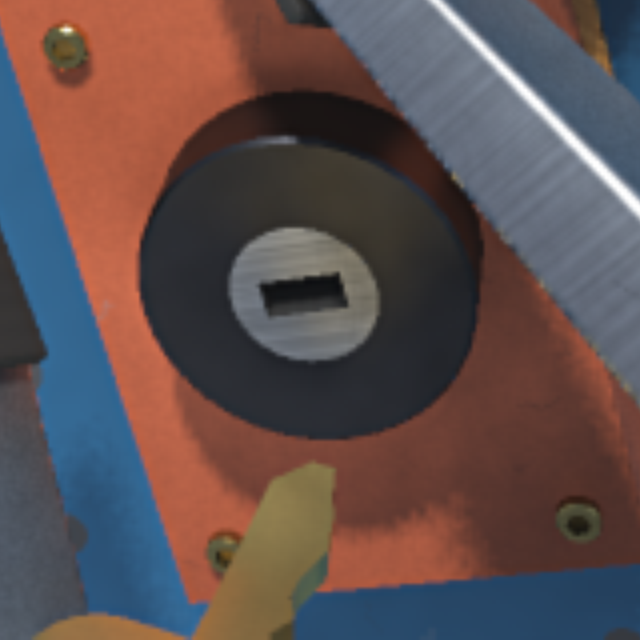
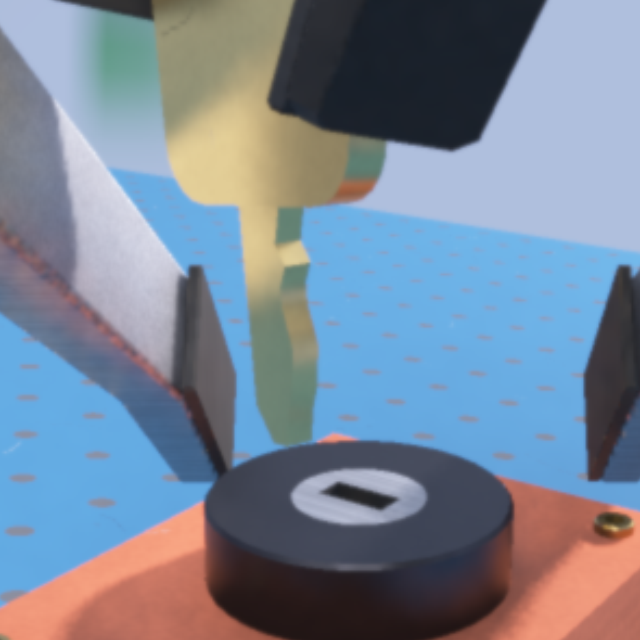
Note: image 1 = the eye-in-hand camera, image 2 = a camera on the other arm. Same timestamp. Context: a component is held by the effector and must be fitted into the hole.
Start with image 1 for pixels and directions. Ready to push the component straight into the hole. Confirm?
No. Tilt the component's rear end 10 deg right, pivoting on its tip. Turn it 18 deg counterclockwise, as seen from its rear end. Move the component 5 mm left and 9 mm towards the camera. Then push it straight in.

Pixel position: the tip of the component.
[322, 479]

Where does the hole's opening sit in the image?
[303, 295]

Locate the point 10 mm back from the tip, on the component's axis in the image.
[279, 572]

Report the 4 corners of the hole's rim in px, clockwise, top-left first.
[257, 282], [339, 271], [349, 307], [268, 317]

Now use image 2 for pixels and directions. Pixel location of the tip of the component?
[292, 442]

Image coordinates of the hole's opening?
[359, 496]

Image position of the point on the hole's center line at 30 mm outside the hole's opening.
[360, 166]

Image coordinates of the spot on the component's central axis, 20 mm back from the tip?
[273, 198]

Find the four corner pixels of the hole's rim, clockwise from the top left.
[317, 493], [338, 481], [401, 499], [381, 511]

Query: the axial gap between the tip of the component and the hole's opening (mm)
9

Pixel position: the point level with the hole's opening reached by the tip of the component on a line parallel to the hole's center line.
[294, 537]

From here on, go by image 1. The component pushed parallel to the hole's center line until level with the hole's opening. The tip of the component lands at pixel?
[338, 402]

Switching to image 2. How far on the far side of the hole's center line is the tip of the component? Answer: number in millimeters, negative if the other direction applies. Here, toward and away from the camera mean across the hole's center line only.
-8

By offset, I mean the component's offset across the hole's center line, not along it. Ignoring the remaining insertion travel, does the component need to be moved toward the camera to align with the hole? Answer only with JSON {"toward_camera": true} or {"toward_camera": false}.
{"toward_camera": false}

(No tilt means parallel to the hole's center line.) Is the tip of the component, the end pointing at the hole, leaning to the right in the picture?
Yes
